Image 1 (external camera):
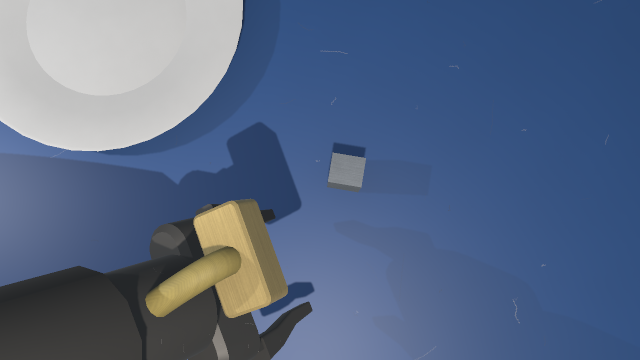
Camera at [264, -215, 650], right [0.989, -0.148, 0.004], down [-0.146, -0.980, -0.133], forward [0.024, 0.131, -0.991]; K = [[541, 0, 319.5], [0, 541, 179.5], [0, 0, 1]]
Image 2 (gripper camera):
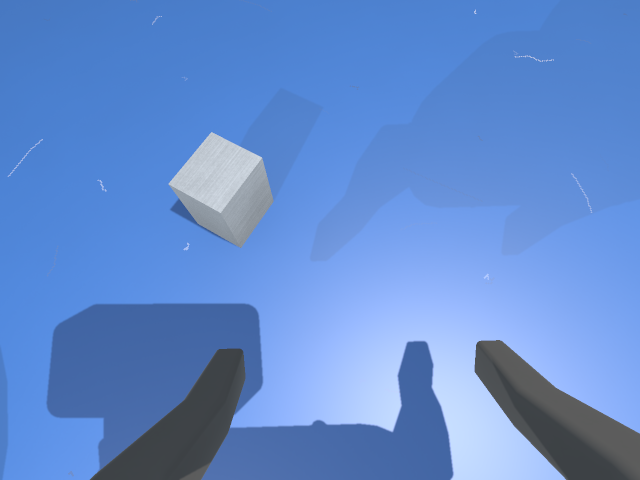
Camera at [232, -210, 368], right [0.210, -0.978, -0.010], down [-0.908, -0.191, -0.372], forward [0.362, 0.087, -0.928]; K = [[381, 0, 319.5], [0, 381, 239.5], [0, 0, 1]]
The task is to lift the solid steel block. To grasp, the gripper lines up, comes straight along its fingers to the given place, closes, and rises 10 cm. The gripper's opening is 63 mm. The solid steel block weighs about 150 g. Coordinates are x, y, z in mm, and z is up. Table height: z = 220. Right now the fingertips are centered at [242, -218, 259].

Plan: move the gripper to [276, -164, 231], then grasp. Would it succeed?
No.
